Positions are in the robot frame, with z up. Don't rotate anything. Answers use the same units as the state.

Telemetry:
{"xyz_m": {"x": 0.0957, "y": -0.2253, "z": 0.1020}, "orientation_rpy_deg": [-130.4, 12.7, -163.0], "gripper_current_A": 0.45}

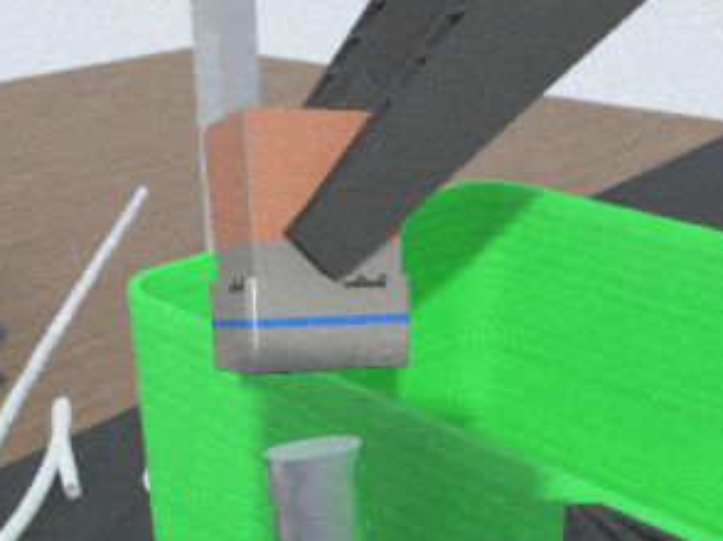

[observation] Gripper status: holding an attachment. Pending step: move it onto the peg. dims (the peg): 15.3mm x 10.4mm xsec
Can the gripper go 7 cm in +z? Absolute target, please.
{"x": 0.0957, "y": -0.2253, "z": 0.1720}
